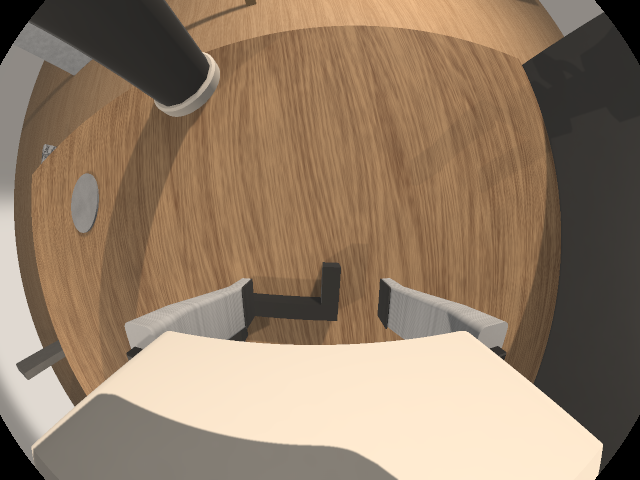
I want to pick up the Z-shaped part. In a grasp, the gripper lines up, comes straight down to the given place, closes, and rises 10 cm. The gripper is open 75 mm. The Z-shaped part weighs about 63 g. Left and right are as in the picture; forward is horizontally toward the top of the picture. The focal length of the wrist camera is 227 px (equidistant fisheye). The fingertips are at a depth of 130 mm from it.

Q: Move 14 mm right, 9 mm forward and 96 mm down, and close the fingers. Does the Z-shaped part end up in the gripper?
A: Yes

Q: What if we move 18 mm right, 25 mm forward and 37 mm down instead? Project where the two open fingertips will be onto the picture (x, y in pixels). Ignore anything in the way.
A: (289, 248) and (389, 248)

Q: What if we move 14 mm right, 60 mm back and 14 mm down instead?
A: (284, 365) and (383, 362)

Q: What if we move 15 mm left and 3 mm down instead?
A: (232, 294) and (353, 296)

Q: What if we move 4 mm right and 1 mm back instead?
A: (260, 299) and (384, 298)
